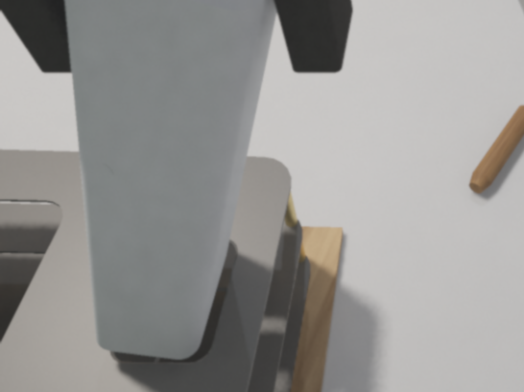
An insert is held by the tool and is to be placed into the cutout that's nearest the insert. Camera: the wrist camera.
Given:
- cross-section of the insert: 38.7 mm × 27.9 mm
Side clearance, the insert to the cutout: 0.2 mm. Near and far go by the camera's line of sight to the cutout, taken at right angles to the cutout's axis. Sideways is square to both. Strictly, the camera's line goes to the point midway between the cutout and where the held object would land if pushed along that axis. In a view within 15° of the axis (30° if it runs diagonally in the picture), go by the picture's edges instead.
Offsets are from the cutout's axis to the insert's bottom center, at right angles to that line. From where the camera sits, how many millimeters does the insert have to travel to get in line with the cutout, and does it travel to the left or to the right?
1.8 mm, to the right
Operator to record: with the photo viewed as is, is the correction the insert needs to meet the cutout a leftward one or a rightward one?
Rightward
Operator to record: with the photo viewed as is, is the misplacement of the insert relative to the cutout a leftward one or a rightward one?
Leftward
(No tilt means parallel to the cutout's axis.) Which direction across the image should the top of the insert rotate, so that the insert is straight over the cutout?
Left
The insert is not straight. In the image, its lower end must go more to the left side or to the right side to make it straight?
right
